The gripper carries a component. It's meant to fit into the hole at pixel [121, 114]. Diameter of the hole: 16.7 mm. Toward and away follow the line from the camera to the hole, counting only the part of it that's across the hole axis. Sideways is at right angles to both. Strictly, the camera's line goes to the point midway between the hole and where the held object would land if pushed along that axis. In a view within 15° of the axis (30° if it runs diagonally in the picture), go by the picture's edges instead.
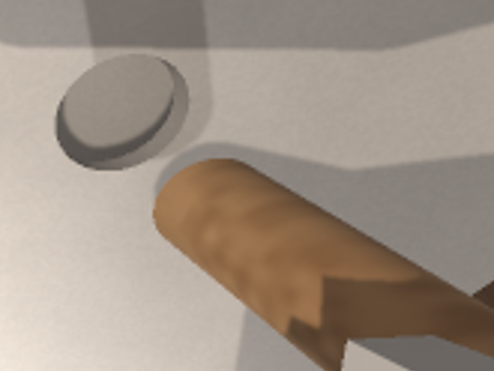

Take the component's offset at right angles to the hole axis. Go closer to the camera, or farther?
Closer.

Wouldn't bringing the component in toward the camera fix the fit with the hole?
Yes

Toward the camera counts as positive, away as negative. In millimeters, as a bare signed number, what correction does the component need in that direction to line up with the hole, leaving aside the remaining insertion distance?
11.8

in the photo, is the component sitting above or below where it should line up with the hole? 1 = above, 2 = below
2
